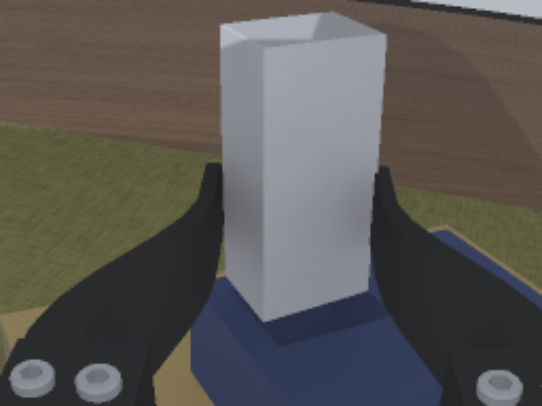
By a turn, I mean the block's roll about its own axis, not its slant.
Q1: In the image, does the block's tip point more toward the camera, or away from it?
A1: away
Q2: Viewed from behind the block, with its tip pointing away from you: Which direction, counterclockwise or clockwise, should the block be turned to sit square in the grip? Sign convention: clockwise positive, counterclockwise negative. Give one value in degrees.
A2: +28.3
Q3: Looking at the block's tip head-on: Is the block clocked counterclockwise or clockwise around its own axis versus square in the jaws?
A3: clockwise
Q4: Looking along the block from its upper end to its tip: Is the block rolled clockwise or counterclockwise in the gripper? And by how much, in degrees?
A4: 28.3° counterclockwise
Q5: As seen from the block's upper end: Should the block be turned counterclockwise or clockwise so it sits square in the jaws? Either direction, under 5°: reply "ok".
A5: clockwise
